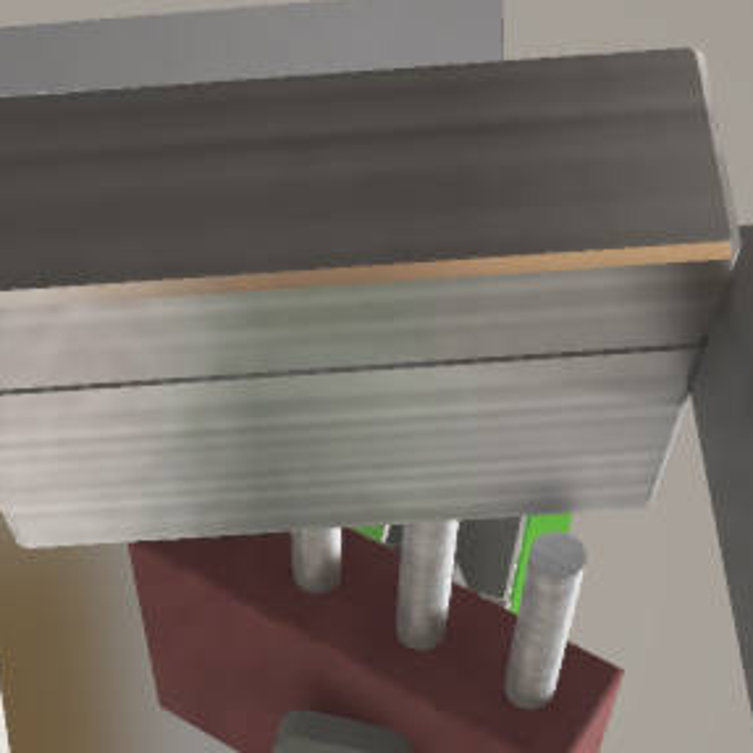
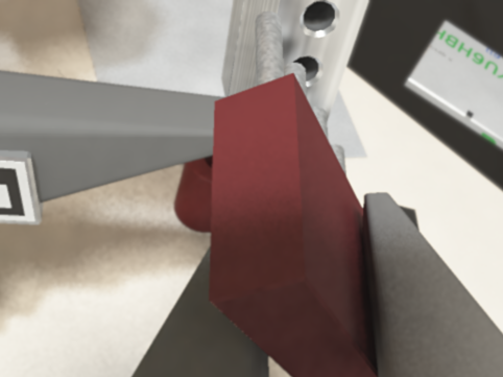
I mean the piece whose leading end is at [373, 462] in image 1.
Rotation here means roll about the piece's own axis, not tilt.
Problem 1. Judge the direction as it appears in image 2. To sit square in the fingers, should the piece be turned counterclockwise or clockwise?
Clockwise
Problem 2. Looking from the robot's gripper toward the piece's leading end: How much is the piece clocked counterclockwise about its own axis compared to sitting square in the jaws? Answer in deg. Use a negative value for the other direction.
19
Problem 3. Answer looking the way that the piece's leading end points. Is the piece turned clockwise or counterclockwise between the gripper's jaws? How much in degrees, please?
Counterclockwise, 19°
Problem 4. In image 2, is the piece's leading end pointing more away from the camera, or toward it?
Away
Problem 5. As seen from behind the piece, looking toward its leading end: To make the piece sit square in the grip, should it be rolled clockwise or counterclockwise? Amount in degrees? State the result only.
Clockwise, 19°
